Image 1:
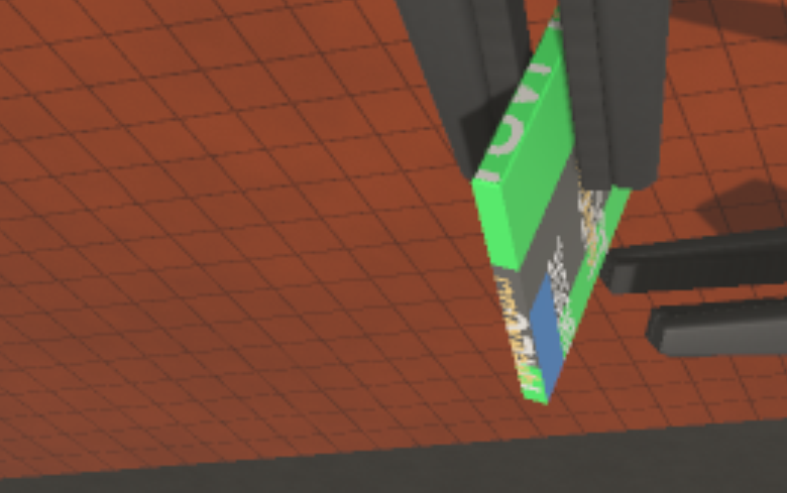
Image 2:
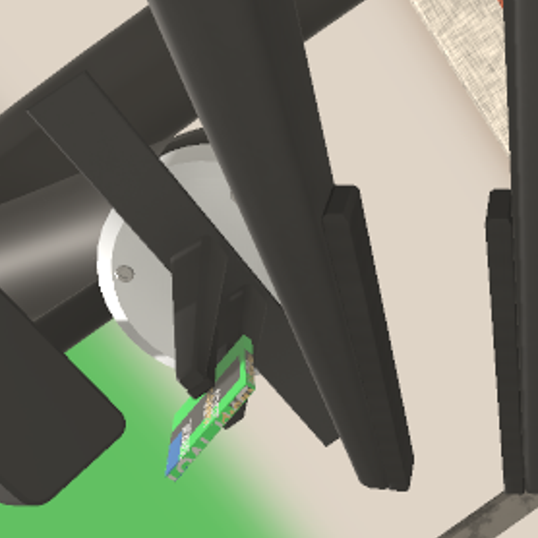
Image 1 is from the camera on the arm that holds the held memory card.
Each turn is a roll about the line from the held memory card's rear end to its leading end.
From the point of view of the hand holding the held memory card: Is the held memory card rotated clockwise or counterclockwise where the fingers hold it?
clockwise

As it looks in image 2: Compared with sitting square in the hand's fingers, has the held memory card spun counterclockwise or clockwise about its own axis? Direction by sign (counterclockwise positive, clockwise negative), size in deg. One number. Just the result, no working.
14

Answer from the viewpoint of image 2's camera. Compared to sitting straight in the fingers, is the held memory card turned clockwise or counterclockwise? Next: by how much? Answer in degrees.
14° counterclockwise

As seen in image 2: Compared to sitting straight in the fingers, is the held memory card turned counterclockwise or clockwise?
counterclockwise
